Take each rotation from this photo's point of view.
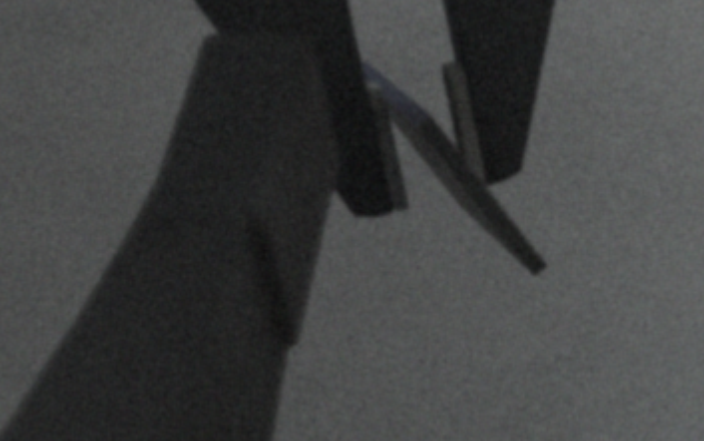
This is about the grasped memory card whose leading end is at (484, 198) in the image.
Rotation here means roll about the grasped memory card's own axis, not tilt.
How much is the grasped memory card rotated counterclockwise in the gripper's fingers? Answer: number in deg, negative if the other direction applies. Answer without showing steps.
+25
